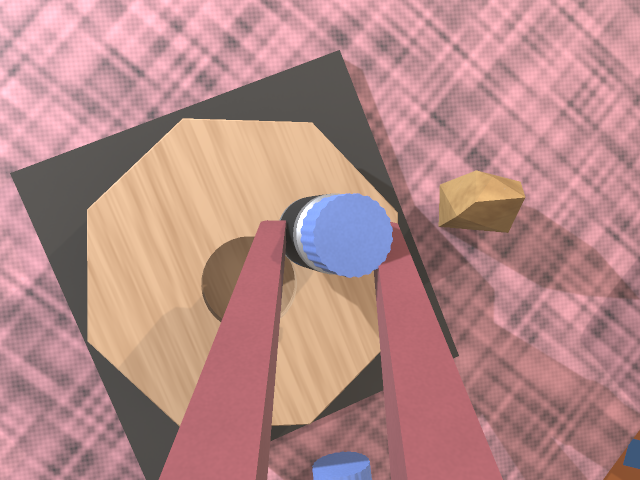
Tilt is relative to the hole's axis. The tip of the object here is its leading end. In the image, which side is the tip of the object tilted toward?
Left
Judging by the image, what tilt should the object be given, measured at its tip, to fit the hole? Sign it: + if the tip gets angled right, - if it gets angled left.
9°
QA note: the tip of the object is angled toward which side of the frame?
Left
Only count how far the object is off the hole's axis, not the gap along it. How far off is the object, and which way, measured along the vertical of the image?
16.1 mm toward the top
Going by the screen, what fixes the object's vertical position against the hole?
Bring it lower
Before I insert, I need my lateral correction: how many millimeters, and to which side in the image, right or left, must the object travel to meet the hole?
18.2 mm, left
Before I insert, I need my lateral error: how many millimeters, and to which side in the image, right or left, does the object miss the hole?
18.2 mm, right
